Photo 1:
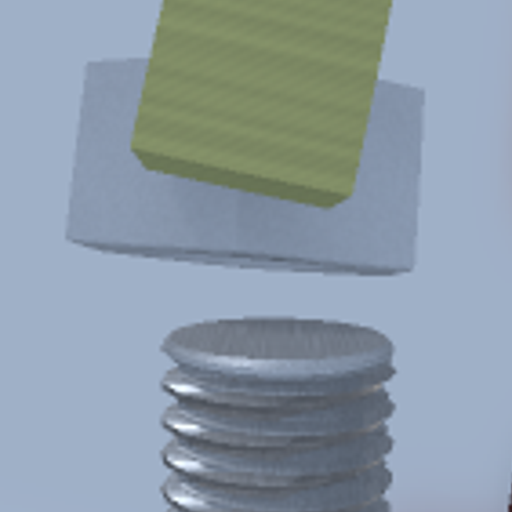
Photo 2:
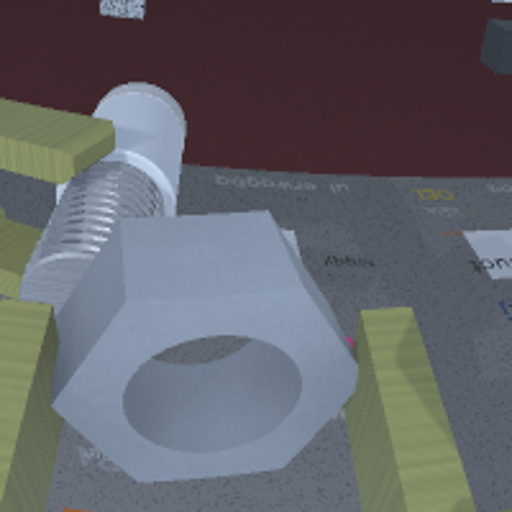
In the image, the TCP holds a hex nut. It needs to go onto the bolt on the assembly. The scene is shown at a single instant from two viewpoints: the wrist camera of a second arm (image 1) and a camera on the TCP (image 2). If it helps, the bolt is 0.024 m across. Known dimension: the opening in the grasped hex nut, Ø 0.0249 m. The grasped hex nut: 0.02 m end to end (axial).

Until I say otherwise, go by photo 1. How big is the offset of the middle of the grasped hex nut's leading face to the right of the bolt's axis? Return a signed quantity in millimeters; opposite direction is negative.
-4.1
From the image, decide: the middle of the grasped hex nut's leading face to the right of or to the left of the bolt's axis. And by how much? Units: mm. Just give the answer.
4.1 mm left
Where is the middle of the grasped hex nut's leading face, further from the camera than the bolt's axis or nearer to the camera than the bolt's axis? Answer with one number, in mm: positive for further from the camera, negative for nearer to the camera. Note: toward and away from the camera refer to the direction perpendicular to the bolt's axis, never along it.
19.5
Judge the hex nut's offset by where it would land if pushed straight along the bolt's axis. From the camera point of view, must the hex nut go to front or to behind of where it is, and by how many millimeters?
To front, 19.5 mm
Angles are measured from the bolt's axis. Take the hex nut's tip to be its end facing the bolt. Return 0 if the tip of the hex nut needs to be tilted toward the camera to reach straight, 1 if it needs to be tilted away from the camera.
1
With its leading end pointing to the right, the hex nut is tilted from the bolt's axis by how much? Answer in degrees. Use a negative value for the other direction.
-4
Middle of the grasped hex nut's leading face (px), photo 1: [241, 262]
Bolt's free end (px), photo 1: [278, 336]
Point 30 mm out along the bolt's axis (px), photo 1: [282, 38]
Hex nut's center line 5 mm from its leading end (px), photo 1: [245, 221]
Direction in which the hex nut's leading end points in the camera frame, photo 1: [-0.08, 0.96, -0.25]
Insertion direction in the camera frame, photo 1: [-0.01, 1.00, -0.10]
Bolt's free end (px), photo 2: [81, 309]
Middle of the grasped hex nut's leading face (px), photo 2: [193, 311]
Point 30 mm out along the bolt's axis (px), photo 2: [46, 425]
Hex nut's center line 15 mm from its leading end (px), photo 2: [207, 373]
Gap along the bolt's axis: 5.2 mm
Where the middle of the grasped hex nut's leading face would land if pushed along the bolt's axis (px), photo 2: [194, 294]
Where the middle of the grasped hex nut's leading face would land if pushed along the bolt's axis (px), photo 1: [241, 305]
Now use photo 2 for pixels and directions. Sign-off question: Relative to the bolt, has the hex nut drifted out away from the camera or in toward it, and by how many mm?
In toward the camera, 7.8 mm
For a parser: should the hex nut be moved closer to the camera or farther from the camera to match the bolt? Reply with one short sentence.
It should be moved farther from the camera.
